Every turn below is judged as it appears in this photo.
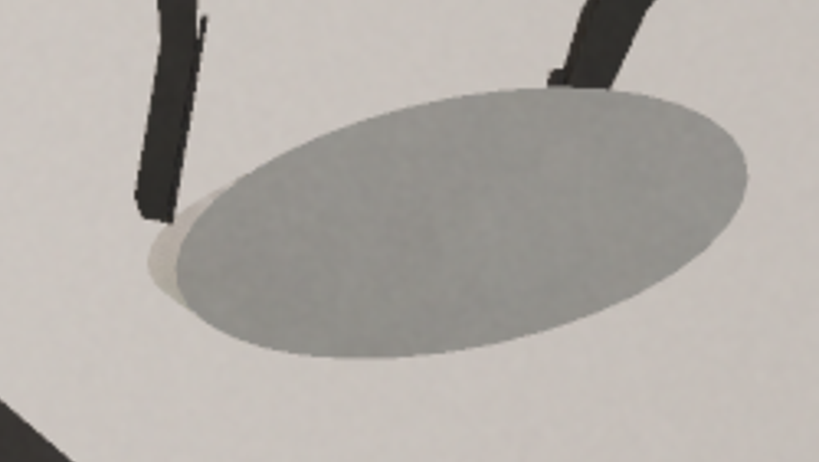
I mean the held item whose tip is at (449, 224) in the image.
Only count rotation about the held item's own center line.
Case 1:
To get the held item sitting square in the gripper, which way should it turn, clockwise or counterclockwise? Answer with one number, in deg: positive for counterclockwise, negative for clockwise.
-26.0
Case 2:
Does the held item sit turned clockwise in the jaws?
No
